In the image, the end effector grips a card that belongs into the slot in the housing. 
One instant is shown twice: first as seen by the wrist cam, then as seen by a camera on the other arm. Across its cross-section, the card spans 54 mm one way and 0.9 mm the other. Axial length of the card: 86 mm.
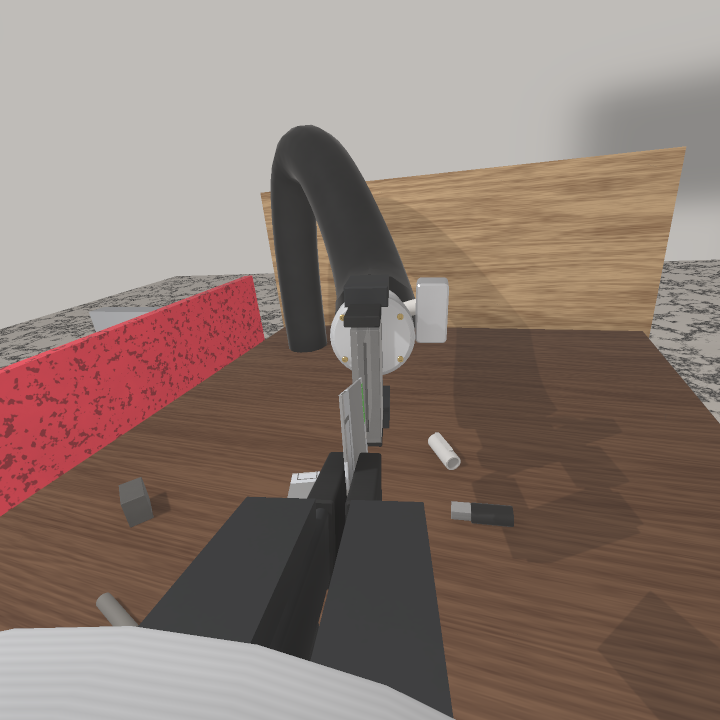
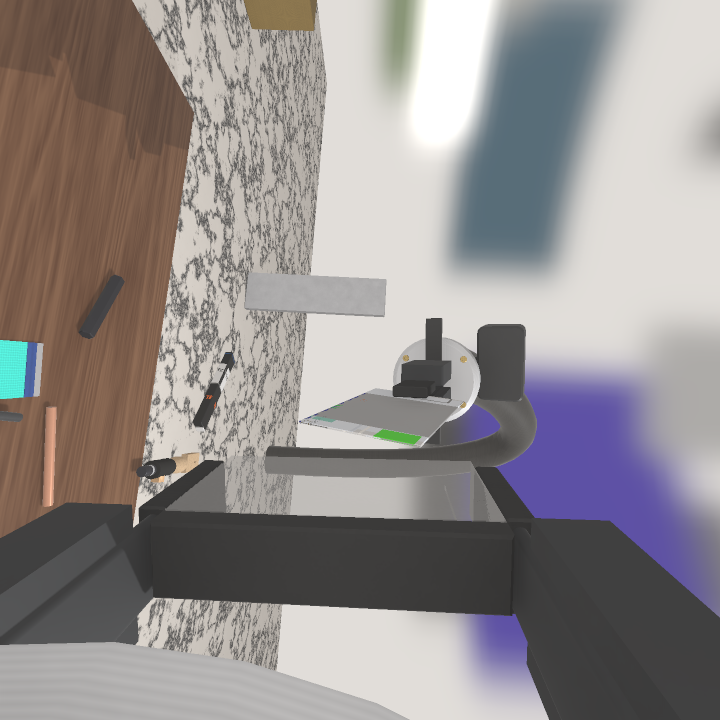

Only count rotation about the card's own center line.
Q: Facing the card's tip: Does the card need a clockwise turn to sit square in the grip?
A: No

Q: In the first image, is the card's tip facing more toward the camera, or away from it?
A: Away

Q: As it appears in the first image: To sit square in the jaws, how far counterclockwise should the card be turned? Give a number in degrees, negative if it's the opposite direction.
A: -4.4

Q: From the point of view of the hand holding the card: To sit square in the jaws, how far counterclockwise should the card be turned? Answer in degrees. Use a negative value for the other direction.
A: -4.4

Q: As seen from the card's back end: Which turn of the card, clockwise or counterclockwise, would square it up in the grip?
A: Clockwise
